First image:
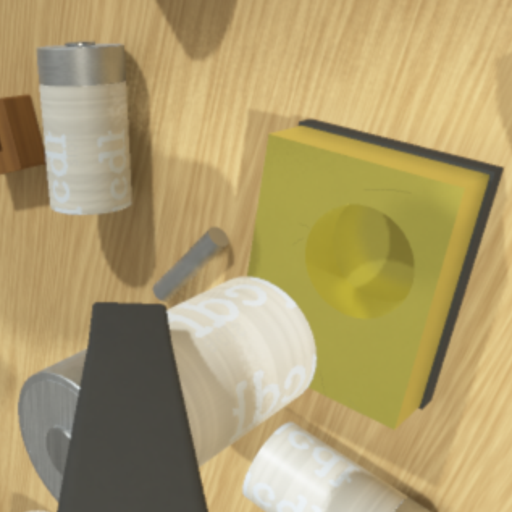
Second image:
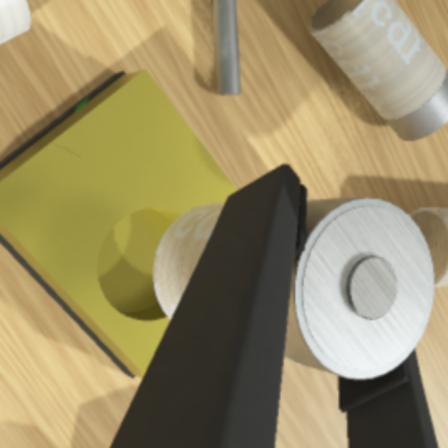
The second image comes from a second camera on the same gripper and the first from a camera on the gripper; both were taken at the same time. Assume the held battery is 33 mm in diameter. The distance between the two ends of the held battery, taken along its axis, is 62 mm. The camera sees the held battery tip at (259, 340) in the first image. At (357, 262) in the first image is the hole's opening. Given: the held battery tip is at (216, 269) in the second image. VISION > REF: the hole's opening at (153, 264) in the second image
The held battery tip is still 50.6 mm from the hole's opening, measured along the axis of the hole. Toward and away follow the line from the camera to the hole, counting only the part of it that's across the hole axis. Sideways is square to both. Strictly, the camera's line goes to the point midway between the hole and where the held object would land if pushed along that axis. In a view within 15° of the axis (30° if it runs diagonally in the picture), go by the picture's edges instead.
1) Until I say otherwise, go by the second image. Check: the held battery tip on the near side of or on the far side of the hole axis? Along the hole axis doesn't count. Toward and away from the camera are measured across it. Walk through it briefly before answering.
The second image: tip at (216, 269), hole at (153, 264)
The first image: tip at (259, 340), hole at (357, 262)
Let g be the gap along the axis, d the offset away from the second image's camera, and s the offset downward in the second image
s ≈ -2.5 mm
In the second image it looks 14.9 mm out along the axis: 0.39 g + 0.92 d + 0.01 s = 14.9
In the first image it looks 29.5 mm out along the axis: 0.52 g - 0.2 d - 0.83 s = 29.5
Solving: g = 50.7 mm, d = -5.3 mm
Answer: Near side
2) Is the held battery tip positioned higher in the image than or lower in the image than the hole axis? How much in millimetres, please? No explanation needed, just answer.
2.5 mm higher
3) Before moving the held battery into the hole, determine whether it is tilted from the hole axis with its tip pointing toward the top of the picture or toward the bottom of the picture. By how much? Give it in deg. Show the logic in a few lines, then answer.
Tip at (216, 269)
50 mm back along its center line: (334, 283)
If it were straight, that would be at (334, 295)
The difference has a component of 12.0 px toward the top of the picture
At about 5.21 px/mm, that's 12.0 / 5.21 = 2.3 mm
Its back end leans asin(2.3 / 50) = 3° that way, so its tip points toward the bottom of the picture
Answer: 3° down
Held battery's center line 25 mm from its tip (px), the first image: (192, 379)
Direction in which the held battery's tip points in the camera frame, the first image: [0.69, -0.32, 0.65]
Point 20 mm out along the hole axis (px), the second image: (181, 270)
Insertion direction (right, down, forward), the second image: [-0.61, 0.01, 0.79]
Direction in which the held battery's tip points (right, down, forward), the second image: [-0.61, 0.06, 0.79]
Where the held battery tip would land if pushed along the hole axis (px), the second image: (139, 251)
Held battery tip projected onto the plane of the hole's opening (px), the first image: (355, 282)
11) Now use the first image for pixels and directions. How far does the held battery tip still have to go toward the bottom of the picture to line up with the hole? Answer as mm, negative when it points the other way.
-4.7
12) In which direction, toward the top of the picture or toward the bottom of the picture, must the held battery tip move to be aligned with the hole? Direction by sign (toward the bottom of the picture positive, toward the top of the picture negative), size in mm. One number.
-4.7
